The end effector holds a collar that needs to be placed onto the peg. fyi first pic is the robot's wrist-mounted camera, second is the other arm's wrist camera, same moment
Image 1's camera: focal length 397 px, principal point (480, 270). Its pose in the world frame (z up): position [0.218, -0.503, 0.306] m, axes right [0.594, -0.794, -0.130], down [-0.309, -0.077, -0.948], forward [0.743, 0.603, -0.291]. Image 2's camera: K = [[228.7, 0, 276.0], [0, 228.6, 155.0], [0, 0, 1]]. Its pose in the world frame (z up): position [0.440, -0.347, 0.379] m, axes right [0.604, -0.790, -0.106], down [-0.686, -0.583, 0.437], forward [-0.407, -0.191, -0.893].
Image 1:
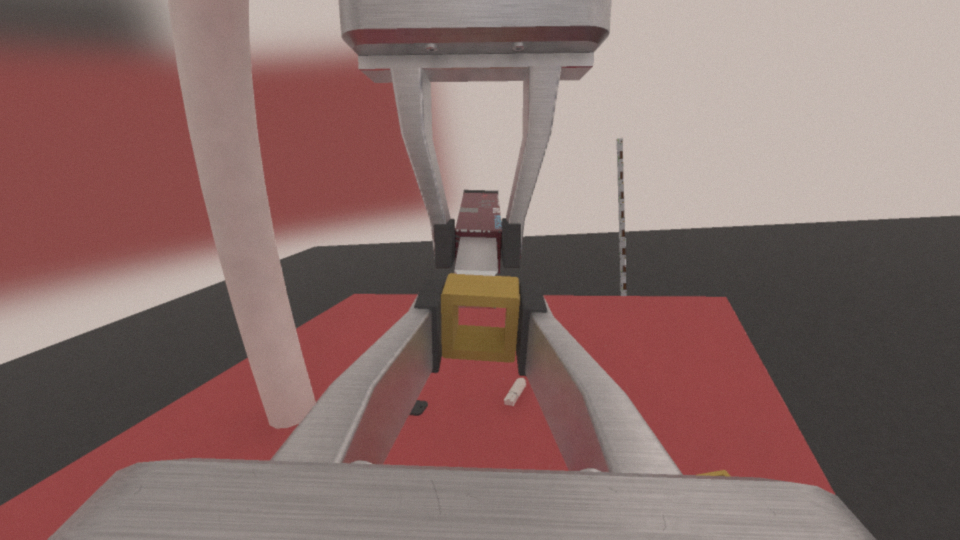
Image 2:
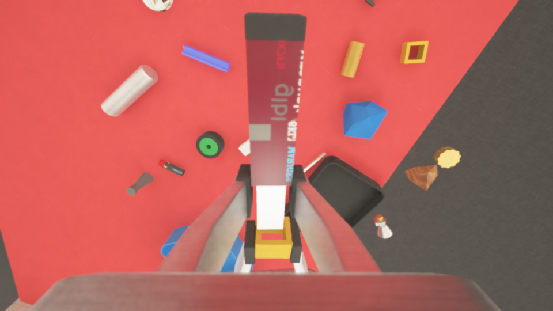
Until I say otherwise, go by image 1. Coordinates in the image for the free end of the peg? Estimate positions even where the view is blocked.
(475, 292)

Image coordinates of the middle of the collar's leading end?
(482, 305)

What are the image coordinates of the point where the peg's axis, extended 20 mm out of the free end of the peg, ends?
(474, 317)

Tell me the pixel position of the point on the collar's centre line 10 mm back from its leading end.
(480, 319)

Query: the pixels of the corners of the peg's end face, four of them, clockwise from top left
(459, 276), (492, 277), (491, 307), (458, 306)

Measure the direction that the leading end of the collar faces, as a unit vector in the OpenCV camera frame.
[0.07, -0.41, 0.91]

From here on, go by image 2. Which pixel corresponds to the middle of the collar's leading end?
(273, 229)

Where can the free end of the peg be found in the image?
(269, 220)

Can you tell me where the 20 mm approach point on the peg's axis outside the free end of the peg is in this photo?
(269, 238)

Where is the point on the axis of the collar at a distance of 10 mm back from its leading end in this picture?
(272, 237)

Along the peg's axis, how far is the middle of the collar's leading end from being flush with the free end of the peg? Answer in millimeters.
10.3 mm

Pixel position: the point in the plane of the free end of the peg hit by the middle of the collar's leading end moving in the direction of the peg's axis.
(273, 220)

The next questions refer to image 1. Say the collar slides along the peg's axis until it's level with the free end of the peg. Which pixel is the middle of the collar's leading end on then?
(482, 293)

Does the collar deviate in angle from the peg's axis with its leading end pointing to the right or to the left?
Right

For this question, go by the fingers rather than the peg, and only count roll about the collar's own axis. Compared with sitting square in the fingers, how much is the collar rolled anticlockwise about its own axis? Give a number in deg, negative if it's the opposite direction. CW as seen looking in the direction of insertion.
0

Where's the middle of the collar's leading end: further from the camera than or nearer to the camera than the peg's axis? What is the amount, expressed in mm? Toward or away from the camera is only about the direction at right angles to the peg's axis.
Further, 0.5 mm

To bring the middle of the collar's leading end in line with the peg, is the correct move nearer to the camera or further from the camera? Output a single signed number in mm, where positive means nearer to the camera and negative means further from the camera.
+0.5

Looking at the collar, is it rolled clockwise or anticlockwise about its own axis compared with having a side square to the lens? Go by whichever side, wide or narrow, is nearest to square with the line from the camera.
Anticlockwise
